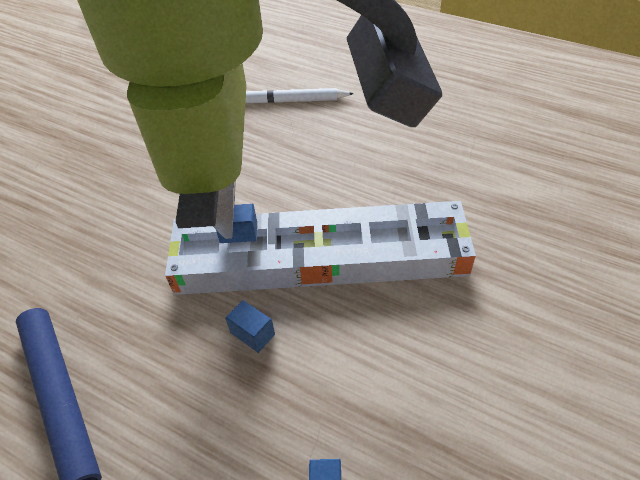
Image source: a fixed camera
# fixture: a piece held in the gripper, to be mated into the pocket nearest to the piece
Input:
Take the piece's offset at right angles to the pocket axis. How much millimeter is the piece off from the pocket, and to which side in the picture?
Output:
4.2 mm to the left

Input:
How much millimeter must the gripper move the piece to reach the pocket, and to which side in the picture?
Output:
4.2 mm to the right
